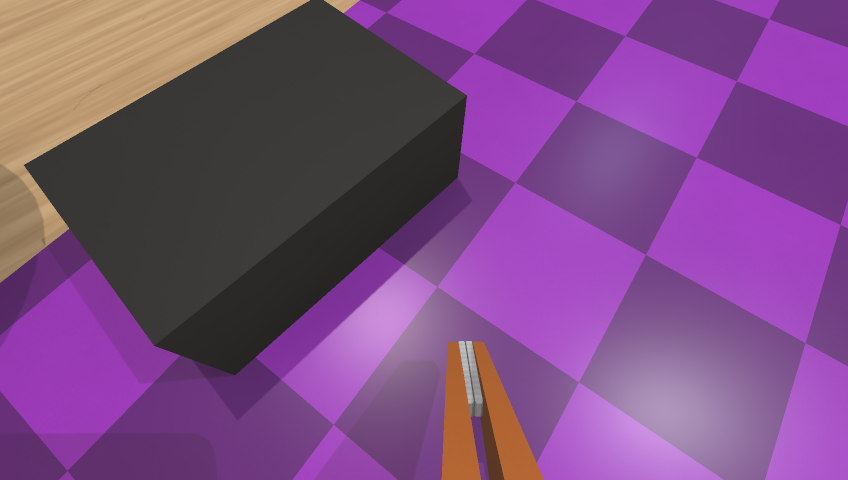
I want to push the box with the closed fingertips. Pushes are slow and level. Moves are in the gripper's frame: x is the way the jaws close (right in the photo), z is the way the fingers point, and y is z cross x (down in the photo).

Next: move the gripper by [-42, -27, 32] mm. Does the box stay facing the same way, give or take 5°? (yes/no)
yes

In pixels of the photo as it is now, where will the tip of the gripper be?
[319, 210]

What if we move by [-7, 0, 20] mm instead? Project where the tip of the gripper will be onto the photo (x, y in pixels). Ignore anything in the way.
[436, 306]

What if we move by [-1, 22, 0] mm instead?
[458, 412]
